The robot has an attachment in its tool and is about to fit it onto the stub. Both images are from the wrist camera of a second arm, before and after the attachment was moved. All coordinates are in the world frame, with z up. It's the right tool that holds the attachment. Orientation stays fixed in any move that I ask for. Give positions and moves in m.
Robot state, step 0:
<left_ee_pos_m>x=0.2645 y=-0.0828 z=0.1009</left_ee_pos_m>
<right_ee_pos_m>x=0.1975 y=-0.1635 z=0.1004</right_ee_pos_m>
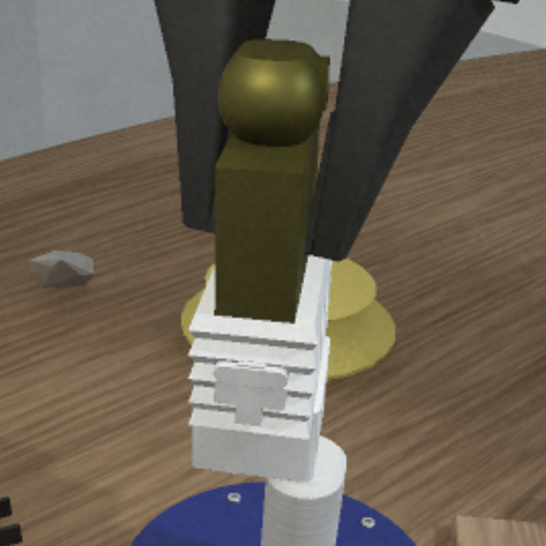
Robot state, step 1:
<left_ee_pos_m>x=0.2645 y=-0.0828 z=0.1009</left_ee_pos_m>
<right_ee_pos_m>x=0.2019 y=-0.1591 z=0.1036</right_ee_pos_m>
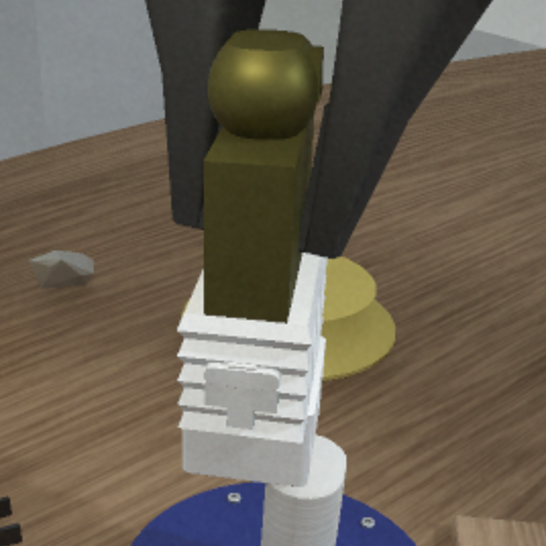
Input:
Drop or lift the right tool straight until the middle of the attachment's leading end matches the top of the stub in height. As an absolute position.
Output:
x=0.2019 y=-0.1591 z=0.1003
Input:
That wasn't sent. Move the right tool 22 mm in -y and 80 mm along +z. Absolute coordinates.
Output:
x=0.2019 y=-0.1811 z=0.1836
